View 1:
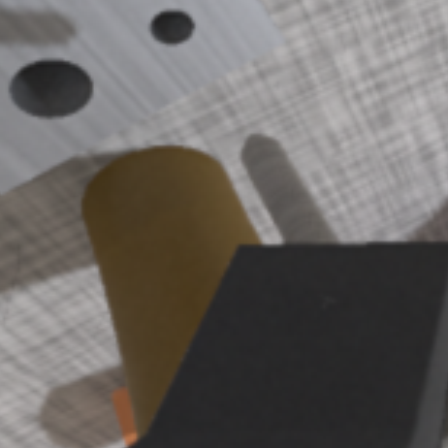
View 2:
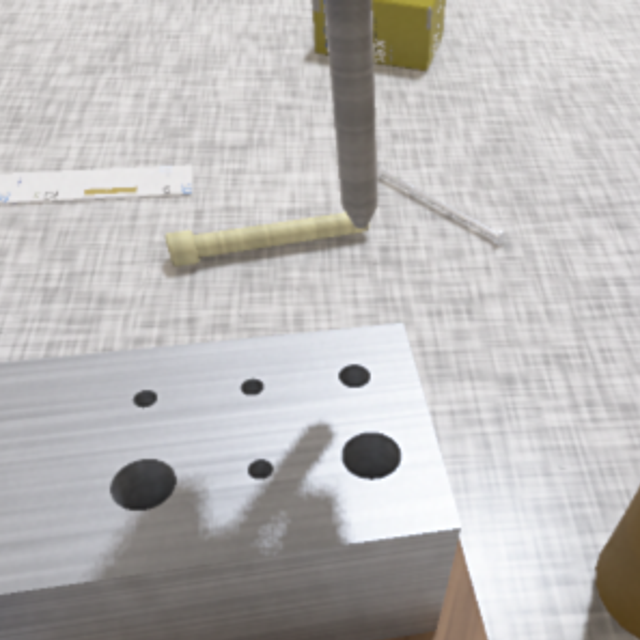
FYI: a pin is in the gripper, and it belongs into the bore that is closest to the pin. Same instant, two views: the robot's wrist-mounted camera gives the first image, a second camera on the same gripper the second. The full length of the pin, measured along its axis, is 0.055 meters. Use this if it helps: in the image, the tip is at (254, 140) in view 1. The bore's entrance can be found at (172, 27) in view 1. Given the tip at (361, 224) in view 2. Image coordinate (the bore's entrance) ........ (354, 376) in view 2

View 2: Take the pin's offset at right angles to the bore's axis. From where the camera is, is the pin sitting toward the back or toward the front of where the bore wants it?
back
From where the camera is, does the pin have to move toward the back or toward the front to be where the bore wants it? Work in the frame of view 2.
front
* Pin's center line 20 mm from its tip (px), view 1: (310, 239)
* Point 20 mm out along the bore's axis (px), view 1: (213, 110)
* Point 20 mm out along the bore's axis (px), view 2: (352, 277)
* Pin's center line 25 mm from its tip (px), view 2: (348, 6)
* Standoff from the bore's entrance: 26.7 mm
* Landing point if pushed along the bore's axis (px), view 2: (361, 365)
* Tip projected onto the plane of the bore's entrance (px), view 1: (195, 27)
